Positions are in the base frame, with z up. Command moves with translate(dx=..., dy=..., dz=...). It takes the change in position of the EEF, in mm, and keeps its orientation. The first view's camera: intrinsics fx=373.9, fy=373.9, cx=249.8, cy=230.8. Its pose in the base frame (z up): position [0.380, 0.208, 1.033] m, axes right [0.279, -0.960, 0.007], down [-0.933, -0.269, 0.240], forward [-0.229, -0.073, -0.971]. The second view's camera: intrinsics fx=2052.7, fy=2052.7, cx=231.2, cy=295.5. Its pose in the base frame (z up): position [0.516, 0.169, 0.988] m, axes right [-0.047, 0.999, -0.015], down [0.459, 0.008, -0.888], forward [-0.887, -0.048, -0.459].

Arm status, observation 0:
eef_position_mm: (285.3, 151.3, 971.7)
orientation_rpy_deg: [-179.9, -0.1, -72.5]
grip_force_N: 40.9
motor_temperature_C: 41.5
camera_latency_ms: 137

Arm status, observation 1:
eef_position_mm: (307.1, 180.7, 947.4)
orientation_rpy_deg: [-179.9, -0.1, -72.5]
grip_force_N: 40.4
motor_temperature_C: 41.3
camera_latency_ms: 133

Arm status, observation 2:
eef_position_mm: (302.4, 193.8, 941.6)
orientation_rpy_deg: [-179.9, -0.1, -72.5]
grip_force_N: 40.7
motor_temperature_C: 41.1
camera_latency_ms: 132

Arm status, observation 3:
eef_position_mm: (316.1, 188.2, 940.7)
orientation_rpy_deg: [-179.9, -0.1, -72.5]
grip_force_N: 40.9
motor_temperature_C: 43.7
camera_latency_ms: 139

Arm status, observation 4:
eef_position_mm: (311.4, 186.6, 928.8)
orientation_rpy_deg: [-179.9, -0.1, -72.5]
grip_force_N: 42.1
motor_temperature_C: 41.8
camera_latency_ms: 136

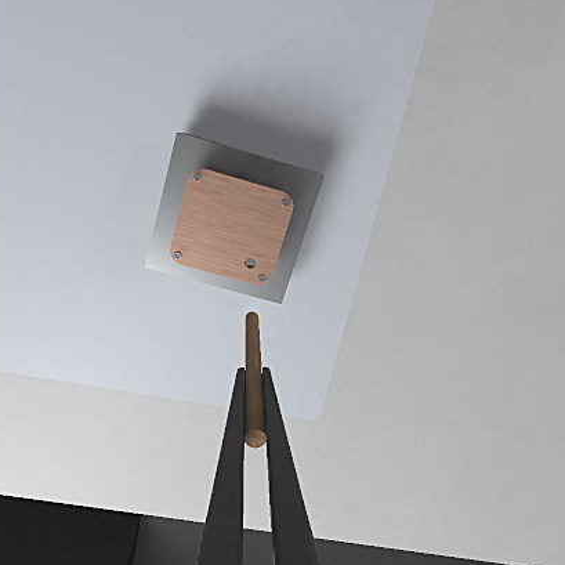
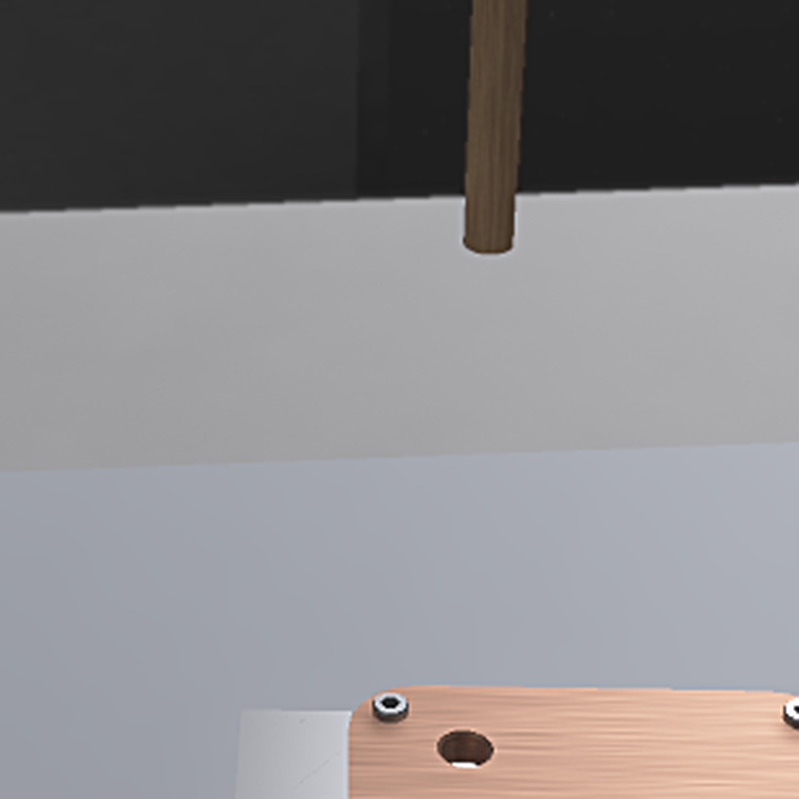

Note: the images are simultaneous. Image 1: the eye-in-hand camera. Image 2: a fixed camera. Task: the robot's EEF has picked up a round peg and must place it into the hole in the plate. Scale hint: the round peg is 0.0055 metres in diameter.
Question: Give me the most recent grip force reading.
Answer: 42.1 N
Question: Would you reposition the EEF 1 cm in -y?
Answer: translate(dx=0.0, dy=-10.0, dz=0.0)
